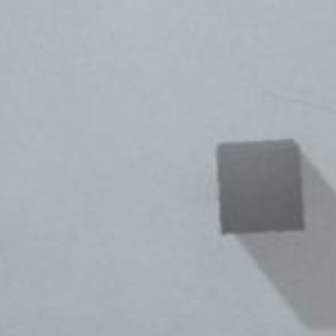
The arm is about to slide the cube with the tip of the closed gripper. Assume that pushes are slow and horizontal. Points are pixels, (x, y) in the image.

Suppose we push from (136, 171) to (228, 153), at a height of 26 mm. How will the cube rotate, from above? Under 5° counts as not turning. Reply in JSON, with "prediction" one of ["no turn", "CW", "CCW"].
{"prediction": "CW"}
